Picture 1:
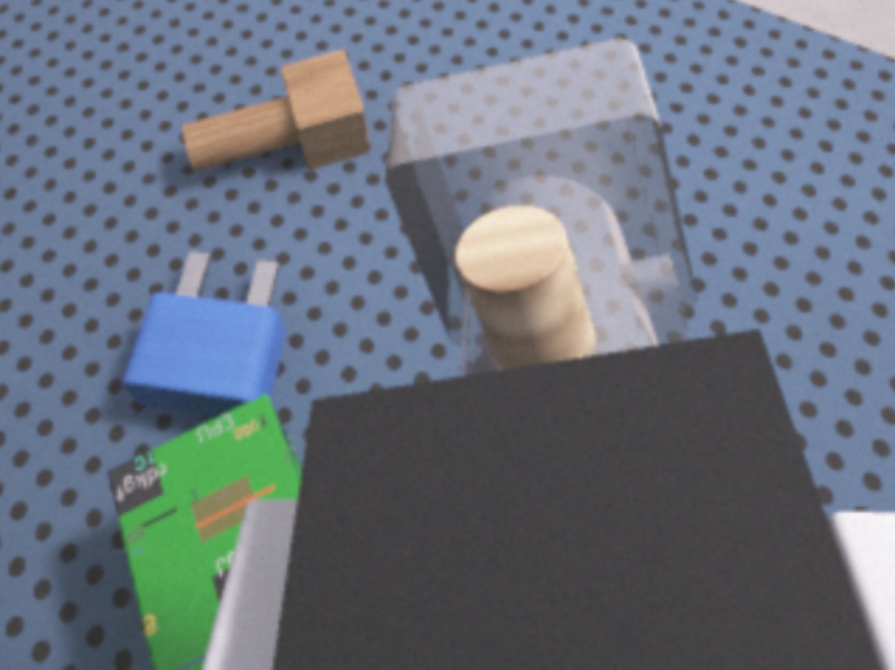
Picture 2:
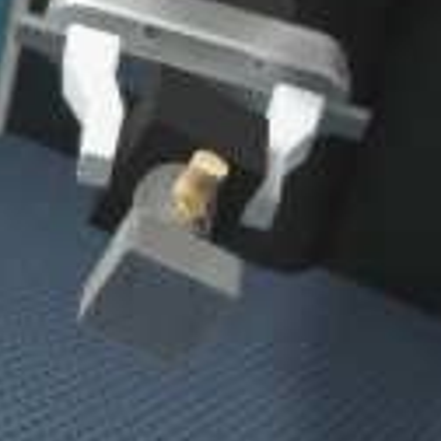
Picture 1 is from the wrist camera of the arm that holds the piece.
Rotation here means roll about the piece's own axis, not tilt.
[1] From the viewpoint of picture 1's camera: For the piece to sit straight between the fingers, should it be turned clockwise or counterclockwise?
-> Clockwise

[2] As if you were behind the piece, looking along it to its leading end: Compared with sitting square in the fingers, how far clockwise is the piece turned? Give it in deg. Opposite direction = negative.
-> -14
